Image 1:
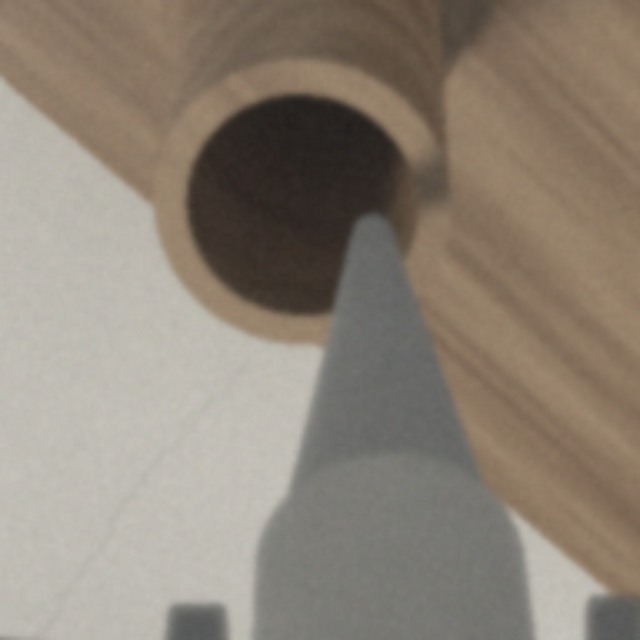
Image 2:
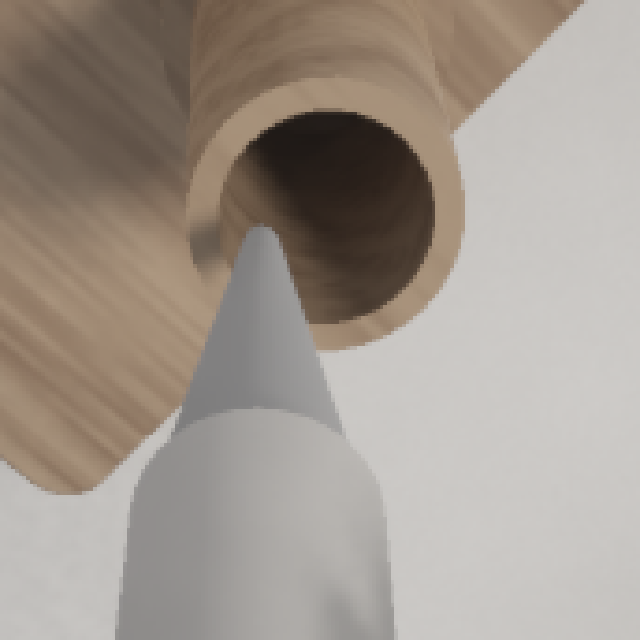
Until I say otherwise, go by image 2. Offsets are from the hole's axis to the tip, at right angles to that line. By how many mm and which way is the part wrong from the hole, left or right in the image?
3.5 mm left
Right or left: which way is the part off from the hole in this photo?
It's off to the left.
